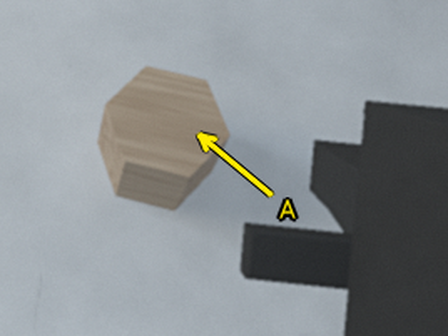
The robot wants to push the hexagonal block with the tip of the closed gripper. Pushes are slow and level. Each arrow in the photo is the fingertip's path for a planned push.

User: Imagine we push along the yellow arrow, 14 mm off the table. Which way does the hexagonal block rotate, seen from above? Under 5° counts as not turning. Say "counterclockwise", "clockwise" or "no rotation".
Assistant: counterclockwise
